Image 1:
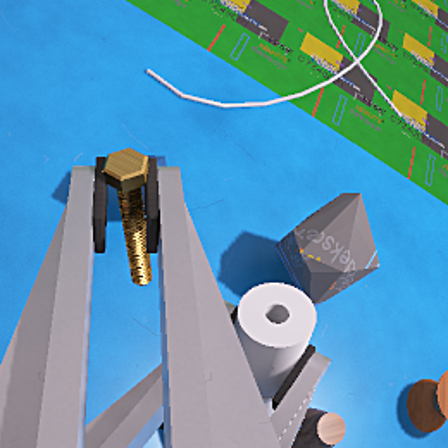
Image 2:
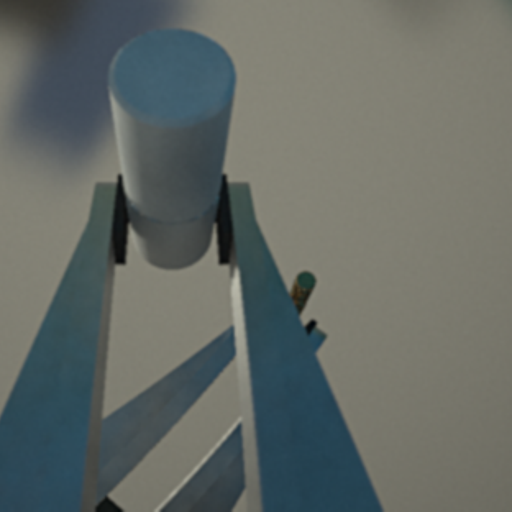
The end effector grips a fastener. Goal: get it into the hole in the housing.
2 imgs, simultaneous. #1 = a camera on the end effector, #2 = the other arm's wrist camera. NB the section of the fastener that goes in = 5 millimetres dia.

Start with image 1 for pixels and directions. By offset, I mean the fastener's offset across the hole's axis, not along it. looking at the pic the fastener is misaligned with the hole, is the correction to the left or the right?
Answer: to the right

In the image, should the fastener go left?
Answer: No
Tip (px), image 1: (141, 277)

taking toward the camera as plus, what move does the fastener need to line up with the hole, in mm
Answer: +4.4 mm

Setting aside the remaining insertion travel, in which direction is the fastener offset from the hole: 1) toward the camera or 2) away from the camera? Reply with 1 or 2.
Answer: 2

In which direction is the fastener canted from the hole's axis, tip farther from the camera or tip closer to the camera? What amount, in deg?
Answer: 4° farther
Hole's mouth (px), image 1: (277, 313)
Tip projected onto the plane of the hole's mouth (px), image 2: (307, 277)
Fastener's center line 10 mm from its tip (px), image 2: (298, 296)
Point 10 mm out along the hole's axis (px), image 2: (172, 248)
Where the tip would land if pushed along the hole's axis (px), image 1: (141, 282)
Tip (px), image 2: (306, 280)
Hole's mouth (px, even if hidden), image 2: (172, 232)
